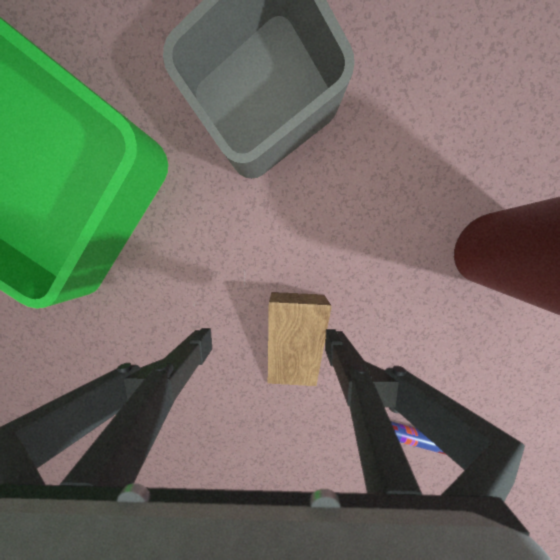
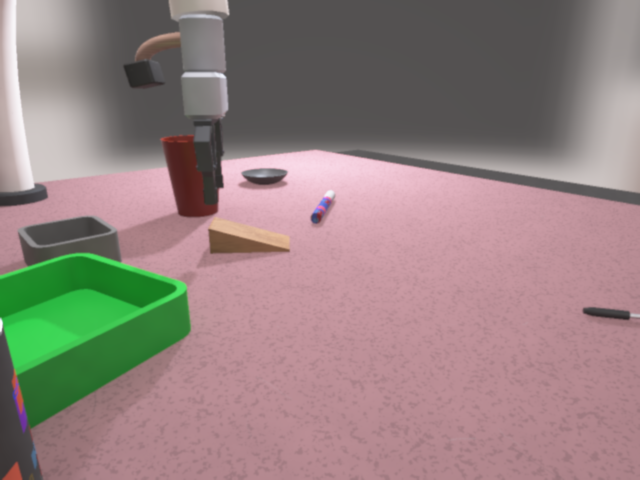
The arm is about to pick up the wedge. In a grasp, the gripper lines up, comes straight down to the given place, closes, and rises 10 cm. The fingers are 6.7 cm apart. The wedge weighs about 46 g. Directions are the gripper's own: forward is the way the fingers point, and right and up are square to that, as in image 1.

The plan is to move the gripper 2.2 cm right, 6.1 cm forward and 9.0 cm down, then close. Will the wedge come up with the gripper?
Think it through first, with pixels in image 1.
Open fingertips: (262, 394) and (332, 395)
Their height above the table: 0.8 cm
Way in: clear.
Between the pads: nothing. They close 1.8 cm to the side of it.
Answer: No.
